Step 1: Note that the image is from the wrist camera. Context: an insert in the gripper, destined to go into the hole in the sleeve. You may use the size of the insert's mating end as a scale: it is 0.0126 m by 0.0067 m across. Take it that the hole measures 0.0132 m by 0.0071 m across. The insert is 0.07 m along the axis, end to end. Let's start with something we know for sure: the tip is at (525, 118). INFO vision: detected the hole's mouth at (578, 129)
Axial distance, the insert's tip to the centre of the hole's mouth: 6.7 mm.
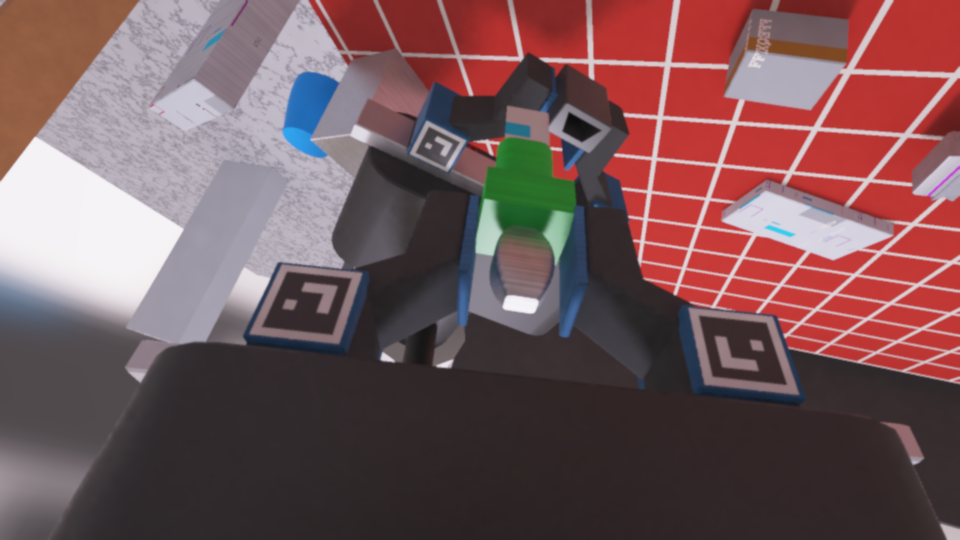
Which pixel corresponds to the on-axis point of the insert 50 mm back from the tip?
(522, 235)
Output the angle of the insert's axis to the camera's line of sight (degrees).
32 degrees
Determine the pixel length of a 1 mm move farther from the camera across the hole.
2.7
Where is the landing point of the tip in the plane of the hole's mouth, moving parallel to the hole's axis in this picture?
(526, 106)
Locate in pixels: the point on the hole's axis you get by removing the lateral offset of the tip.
(579, 141)
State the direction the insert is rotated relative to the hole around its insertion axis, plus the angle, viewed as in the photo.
counterclockwise, 20°
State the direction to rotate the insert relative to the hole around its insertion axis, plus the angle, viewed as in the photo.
clockwise, 20°
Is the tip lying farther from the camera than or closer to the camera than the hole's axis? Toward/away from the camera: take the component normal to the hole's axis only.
closer
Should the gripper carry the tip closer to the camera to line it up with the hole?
no
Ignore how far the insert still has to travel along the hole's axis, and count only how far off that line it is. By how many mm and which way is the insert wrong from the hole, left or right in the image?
16 mm left
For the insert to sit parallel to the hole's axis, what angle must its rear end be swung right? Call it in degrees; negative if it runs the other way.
-1
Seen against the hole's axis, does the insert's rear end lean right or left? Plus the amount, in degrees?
right, 1 degree
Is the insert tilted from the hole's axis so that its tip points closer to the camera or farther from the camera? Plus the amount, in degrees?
farther, 1 degree
